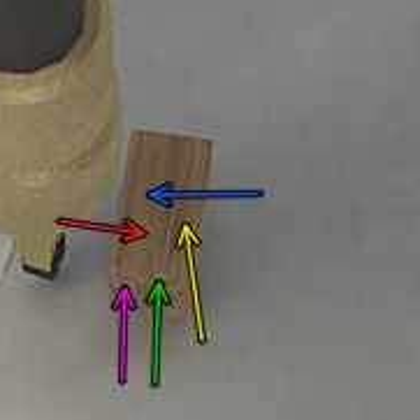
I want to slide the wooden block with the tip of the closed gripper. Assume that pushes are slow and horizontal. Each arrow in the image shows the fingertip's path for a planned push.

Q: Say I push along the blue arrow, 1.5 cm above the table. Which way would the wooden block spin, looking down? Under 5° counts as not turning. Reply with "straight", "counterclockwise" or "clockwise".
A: counterclockwise
